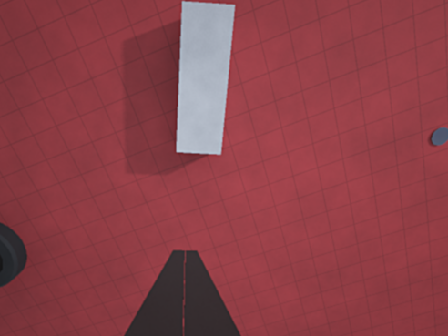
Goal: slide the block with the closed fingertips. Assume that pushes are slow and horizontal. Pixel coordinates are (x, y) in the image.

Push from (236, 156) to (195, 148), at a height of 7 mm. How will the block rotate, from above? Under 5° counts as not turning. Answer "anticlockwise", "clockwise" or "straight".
clockwise
